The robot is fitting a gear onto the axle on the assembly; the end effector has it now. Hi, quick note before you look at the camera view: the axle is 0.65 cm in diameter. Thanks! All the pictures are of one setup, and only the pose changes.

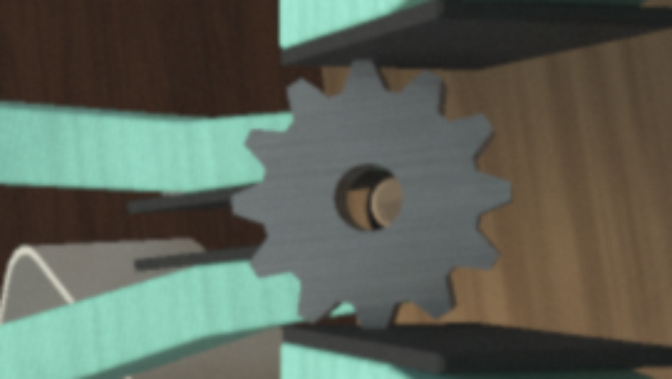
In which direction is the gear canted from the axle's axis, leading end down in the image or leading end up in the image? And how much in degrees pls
0 deg

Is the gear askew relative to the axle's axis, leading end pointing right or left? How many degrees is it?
0 deg

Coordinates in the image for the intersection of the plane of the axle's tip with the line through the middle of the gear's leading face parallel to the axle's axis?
[398, 203]

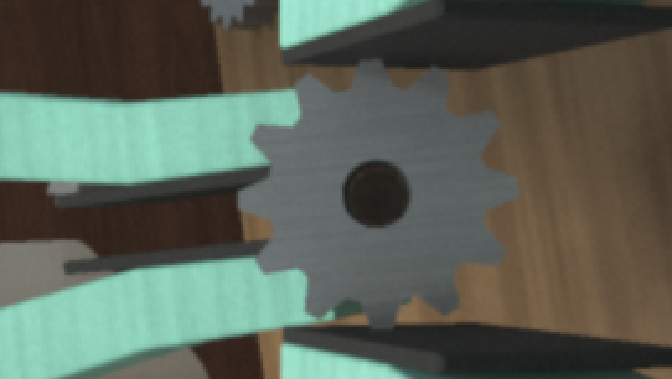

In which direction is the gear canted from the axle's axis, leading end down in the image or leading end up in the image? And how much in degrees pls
0 deg

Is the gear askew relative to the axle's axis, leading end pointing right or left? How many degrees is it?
0 deg

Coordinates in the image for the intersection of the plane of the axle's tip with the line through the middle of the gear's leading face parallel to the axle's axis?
[376, 196]
